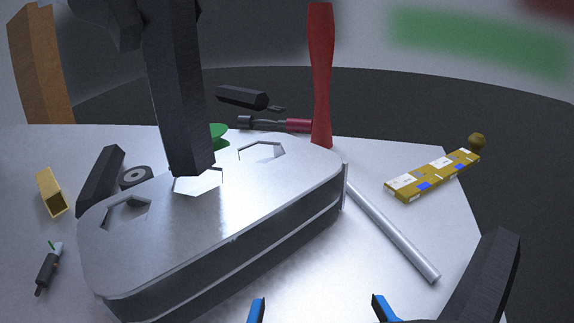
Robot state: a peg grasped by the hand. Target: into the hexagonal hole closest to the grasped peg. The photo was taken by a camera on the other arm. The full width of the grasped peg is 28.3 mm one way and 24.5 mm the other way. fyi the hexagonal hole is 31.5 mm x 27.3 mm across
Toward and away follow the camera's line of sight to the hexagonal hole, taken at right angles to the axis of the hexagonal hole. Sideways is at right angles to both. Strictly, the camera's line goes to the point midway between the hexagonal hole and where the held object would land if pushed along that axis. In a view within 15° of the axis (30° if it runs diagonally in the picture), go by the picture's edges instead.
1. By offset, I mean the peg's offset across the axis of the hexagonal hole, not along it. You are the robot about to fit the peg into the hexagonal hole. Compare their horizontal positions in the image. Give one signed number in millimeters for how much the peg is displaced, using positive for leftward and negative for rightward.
+1 mm

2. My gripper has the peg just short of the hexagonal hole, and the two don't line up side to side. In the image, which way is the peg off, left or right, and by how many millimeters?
Left, 1 mm

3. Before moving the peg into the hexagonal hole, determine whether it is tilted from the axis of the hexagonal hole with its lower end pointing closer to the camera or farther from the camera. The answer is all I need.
farther

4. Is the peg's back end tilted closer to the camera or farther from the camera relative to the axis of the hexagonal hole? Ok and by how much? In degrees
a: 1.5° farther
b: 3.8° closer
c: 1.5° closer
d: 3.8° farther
b

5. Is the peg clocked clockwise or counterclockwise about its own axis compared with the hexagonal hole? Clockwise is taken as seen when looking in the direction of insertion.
counterclockwise
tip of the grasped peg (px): (191, 163)
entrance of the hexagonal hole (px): (197, 179)
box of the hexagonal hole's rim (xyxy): [172, 165, 221, 194]
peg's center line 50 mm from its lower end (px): (173, 73)
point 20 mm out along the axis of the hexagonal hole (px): (189, 146)
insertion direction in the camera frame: [0.05, 0.87, 0.49]
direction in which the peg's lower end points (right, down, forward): [0.02, 0.84, 0.54]
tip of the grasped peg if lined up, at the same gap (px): (194, 165)
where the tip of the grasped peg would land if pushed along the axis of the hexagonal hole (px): (194, 176)
